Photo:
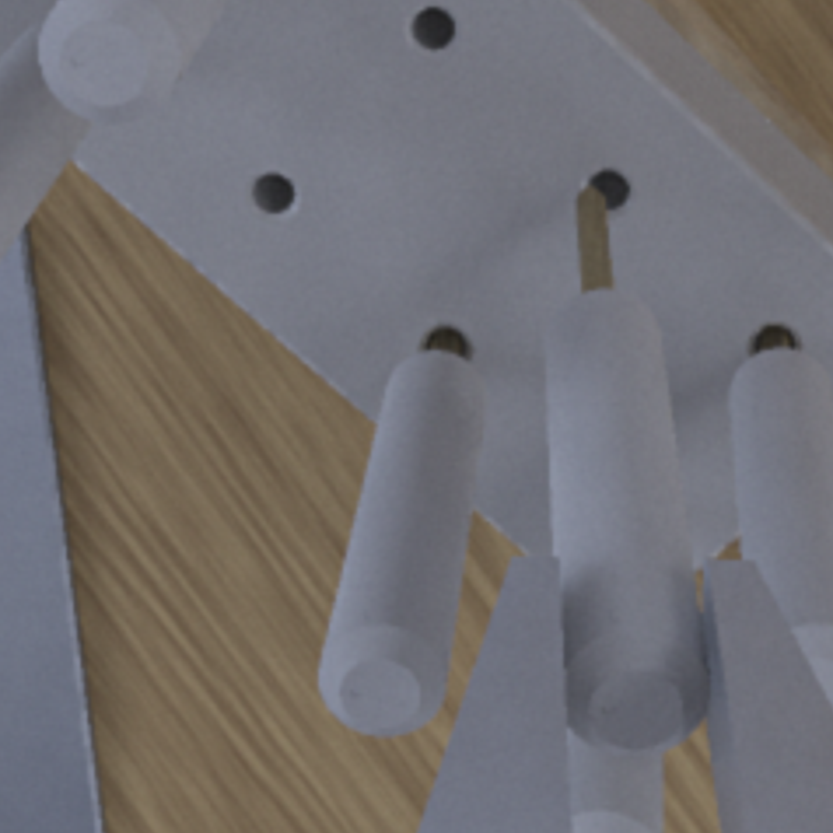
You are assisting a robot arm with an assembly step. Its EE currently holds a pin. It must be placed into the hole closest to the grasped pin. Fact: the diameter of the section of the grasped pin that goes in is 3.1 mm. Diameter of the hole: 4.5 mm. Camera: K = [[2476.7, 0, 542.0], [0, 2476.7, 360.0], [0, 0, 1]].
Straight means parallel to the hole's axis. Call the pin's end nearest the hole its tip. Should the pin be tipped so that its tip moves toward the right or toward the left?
Its tip should move toward the right.

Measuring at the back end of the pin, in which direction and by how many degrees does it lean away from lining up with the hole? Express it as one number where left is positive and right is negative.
-3°

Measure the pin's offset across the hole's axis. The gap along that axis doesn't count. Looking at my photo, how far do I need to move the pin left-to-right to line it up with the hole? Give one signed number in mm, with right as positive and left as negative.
+2 mm

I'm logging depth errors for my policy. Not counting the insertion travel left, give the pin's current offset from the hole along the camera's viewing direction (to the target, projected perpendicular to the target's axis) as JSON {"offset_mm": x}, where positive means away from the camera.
{"offset_mm": -1}

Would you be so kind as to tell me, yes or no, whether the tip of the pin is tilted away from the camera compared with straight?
No
